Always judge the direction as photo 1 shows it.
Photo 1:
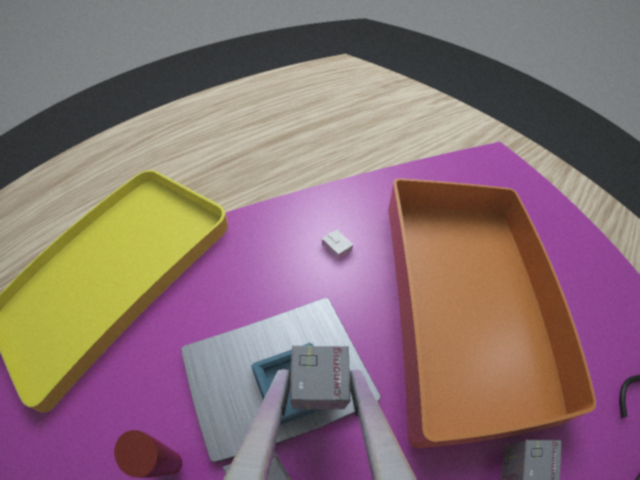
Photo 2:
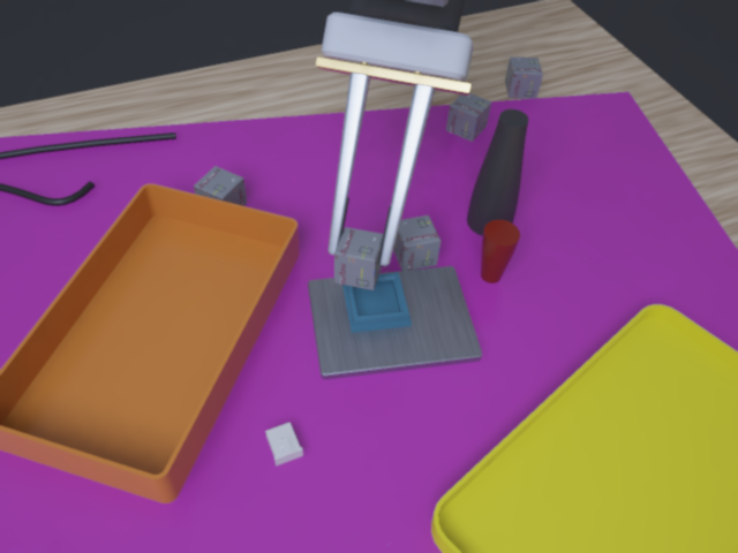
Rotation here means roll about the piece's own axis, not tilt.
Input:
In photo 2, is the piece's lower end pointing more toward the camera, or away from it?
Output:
away
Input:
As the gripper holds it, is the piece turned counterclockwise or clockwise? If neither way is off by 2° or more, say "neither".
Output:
neither
